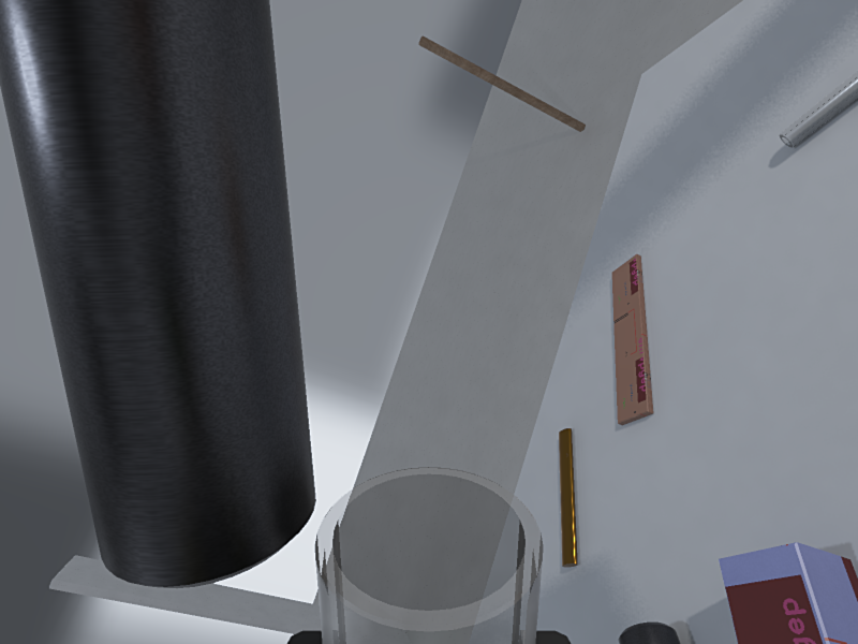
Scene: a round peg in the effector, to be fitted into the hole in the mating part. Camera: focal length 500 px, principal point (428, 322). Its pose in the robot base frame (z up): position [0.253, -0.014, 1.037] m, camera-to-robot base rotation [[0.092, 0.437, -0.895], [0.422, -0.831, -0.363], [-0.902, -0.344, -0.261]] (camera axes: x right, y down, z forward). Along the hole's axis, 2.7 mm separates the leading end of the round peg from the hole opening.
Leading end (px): (218, 525)
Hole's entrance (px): (428, 529)
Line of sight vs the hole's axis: 50 degrees
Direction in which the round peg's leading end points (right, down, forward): [0.03, 0.97, 0.24]
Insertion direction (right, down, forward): [0.00, 0.95, 0.30]
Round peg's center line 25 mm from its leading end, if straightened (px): (192, 357)
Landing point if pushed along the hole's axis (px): (220, 541)
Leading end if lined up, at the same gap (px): (428, 514)
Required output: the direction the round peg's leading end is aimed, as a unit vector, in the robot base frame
[0.22, -0.88, -0.42]
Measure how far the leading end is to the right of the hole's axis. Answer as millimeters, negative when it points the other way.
-29.0
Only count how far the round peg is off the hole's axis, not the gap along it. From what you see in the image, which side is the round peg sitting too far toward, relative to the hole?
The left
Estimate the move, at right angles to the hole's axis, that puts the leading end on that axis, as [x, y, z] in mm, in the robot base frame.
[0.4, 12.1, -26.8]
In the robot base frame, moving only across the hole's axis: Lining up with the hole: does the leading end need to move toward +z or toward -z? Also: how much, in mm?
26.8 mm -z
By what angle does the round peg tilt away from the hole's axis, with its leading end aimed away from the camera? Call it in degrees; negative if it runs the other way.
-4
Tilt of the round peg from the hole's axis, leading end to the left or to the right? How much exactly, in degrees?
1 degree right
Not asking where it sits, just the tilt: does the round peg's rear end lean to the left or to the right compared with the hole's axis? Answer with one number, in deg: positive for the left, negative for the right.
1
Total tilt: 4 degrees
